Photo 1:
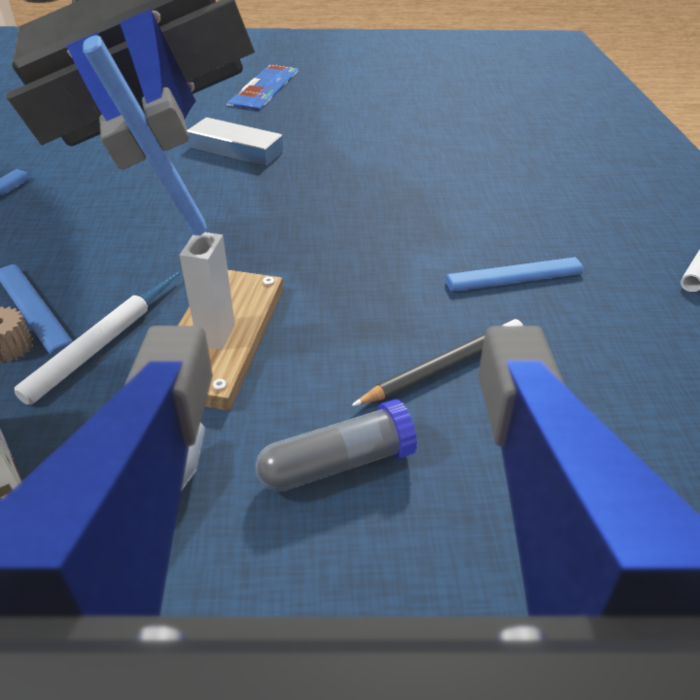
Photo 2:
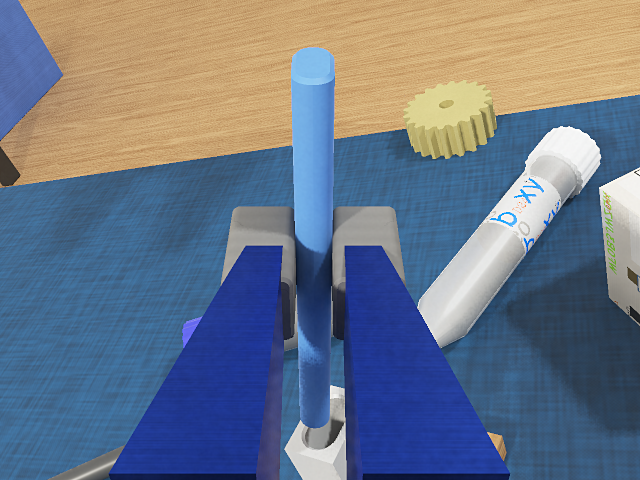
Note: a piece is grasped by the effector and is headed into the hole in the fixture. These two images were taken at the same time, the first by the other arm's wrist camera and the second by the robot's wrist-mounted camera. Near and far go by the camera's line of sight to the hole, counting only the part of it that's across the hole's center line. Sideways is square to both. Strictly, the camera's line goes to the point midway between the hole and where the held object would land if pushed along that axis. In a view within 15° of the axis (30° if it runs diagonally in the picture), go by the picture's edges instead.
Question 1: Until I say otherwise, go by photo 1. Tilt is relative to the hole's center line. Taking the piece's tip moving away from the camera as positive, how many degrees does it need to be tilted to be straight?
-2°
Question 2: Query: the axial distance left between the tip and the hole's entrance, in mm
6.9 mm
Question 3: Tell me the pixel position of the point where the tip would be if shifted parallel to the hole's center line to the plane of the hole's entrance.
(201, 242)
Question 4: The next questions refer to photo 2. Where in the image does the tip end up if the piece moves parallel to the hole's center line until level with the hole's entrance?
(325, 426)
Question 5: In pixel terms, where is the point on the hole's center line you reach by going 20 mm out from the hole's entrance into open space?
(295, 361)
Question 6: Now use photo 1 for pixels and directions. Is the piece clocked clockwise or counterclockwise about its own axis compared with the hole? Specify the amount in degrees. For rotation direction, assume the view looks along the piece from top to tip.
Counterclockwise, 28°
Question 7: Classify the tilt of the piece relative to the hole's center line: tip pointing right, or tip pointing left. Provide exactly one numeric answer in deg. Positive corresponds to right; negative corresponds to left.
18
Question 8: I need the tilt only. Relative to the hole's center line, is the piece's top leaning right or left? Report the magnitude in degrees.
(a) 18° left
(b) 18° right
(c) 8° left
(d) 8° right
a
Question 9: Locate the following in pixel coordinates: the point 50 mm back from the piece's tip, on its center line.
(132, 114)
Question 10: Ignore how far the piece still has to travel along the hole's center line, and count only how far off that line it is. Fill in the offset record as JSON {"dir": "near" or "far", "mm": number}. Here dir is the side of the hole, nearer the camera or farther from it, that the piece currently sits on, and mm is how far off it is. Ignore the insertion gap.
{"dir": "far", "mm": 1.3}
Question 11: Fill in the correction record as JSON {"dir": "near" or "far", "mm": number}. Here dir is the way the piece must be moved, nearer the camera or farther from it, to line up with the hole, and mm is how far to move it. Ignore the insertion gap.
{"dir": "near", "mm": 1.3}
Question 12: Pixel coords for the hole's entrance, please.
(201, 244)
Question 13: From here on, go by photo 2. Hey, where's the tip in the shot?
(314, 406)
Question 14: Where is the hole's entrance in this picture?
(326, 421)
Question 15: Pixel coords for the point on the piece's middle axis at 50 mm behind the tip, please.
(313, 206)
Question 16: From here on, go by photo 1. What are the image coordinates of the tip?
(199, 228)
